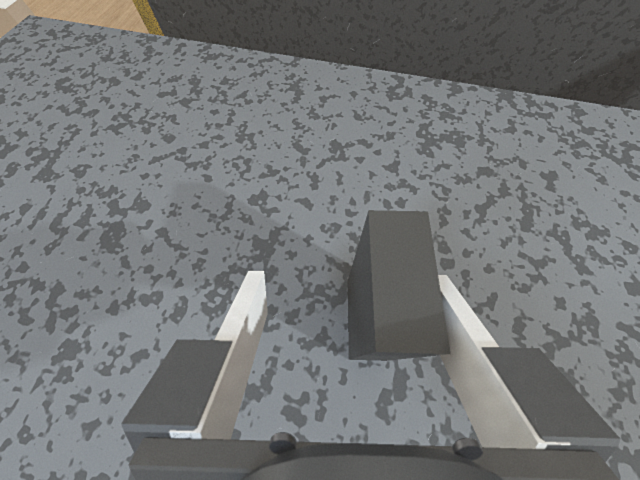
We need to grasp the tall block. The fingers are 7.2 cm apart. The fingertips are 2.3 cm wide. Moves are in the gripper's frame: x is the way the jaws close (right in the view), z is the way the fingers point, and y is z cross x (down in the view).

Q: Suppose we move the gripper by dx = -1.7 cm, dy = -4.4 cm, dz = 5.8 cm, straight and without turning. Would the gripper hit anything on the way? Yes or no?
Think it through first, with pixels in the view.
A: Path of the gripper's tip: (345, 294) to (313, 171)
Height above the table: 8.0 cm to 7.6 cm
After 1.5 cm, a finger hits the tall block at (418, 244).
Answer: Yes

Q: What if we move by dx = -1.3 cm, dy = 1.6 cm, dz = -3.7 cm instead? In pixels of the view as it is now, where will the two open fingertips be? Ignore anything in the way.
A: (212, 391) and (415, 397)

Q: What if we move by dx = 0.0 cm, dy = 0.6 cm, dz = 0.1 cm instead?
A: (267, 302) and (422, 306)

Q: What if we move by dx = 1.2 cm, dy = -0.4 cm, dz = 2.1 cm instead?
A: (296, 263) and (436, 265)

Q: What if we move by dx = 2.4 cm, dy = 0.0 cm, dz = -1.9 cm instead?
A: (317, 323) and (505, 328)
